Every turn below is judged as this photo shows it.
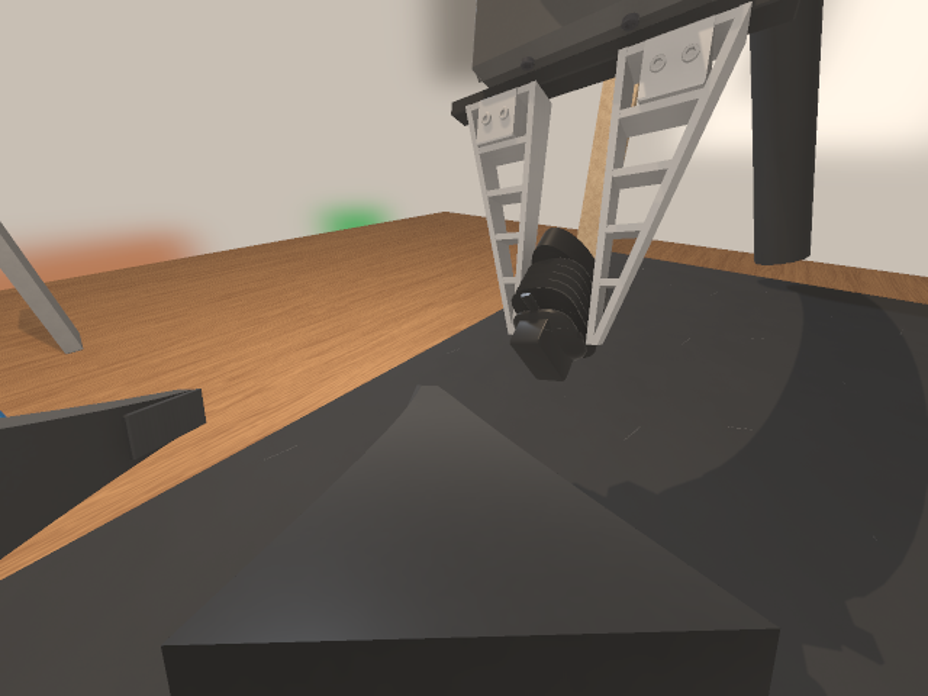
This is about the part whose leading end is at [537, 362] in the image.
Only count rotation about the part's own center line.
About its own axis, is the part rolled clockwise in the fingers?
no
